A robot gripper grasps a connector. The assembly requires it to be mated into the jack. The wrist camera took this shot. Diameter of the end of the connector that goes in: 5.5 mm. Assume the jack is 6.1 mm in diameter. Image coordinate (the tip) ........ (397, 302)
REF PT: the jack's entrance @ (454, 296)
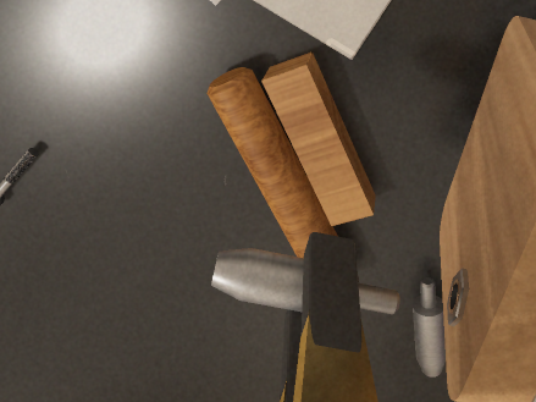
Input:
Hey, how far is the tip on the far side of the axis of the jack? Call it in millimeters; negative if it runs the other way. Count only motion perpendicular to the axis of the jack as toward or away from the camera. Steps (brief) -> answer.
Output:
Tip at (397, 302), jack at (454, 296)
Gap along the axis ≈ 11.9 mm
Pushed straight in, it lands at (447, 315)
Its miss has a component of 2.6 px away from the camera
Scale that way ≈ 1.01 px/mm
Offset = 2.6 / 1.01 = 2.6 mm
=> +2.6
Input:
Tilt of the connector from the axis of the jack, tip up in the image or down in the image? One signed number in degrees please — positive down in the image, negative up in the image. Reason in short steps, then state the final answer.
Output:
Tip at (397, 302)
30 mm back along its center line: (269, 278)
If it were straight, that would be at (271, 270)
The difference has a component of 7.5 px down in the image
At about 4.54 px/mm, that's 7.5 / 4.54 = 1.7 mm
Its rear end leans asin(1.7 / 30) = 3° that way, so its tip points up in the image
=> -3
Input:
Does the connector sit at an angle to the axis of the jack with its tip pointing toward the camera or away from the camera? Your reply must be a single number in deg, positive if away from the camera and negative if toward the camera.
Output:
+8
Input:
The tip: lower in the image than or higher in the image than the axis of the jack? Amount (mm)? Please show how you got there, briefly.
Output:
Tip at (397, 302), jack at (454, 296)
Gap along the axis ≈ 11.9 mm
Pushed straight in, it lands at (447, 315)
Its miss has a component of 20.5 px down in the image
Scale that way ≈ 4.53 px/mm
Offset = 20.5 / 4.53 = 4.5 mm
=> lower, 4.5 mm
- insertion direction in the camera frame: [0.97, 0.24, -0.04]
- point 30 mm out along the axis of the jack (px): (325, 263)
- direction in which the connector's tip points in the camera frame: [0.97, 0.22, 0.11]
